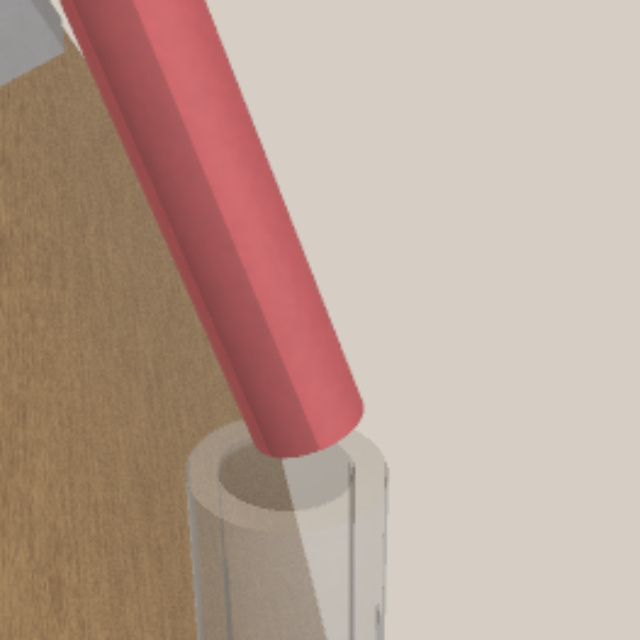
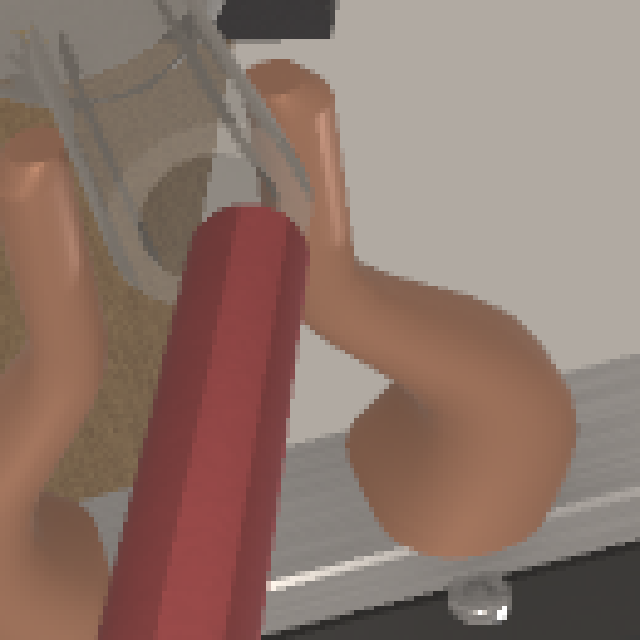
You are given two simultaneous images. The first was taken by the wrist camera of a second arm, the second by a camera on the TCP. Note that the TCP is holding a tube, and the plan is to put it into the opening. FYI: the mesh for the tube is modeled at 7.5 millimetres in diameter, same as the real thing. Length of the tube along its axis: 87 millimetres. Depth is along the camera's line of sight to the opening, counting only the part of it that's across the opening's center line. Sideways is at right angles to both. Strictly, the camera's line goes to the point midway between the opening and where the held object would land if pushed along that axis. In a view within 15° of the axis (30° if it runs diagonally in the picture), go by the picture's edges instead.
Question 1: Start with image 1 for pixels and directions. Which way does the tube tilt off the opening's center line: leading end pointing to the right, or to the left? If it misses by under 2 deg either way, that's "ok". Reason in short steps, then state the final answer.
Leading end at [307, 422]
20 mm back along its center line: [190, 140]
If it were straight, that would be at [303, 120]
The difference has a component of 113.8 px to the left
At about 17.58 px/mm, that's 113.8 / 17.58 = 6.5 mm
Its back end leans asin(6.5 / 20) = 19° that way, so its leading end points to the right
Final answer: right
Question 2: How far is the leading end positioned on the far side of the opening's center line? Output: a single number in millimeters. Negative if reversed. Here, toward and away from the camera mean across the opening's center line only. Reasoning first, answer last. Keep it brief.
Image 1: leading end at [307, 422], opening at [285, 468]
Image 2: leading end at [248, 256], opening at [209, 217]
Let g be the gap along the axis, d the offset away from image 1's camera, and s the offset to the right in image 1
s ≈ 1.5 mm
In image 1 it looks 2.9 mm out along the axis: 0.81 g + 0.58 d - 0.01 s = 2.9
In image 2 it looks 3.3 mm out along the axis: 0.51 g - 0.79 d + 0.33 s = 3.3
Solving: g = 4.2 mm, d = -0.8 mm
Final answer: -0.8
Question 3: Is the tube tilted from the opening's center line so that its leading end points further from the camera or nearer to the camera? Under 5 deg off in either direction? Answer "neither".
neither
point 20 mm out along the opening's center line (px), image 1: [278, 186]
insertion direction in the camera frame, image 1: [0.08, 0.91, 0.41]
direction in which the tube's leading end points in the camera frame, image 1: [0.39, 0.87, 0.31]
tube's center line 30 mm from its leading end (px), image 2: [198, 531]
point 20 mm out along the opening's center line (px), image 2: [292, 379]
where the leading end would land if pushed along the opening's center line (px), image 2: [232, 226]
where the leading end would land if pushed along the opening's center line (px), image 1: [308, 476]
